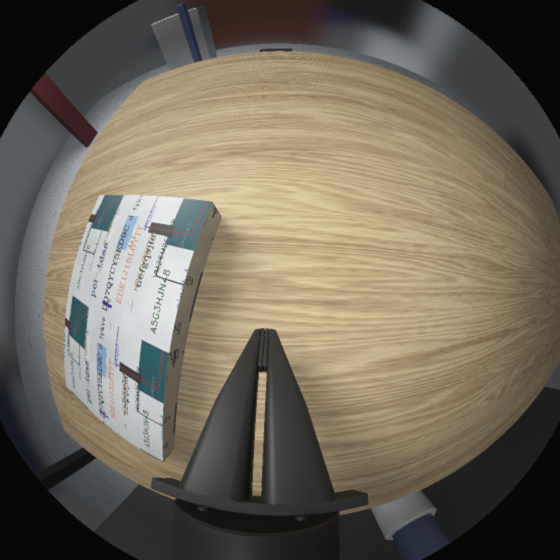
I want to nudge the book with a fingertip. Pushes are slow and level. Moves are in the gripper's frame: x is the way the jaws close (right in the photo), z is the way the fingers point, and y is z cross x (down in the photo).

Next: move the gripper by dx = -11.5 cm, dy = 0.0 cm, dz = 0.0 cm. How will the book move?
It slides along with almost no turn.

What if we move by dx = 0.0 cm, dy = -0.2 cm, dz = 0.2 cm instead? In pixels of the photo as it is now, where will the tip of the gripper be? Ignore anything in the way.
(265, 327)

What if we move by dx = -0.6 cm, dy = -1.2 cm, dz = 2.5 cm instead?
(257, 291)

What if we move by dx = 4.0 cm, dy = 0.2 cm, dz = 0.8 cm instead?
(327, 323)

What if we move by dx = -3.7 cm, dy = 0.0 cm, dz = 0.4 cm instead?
(210, 325)
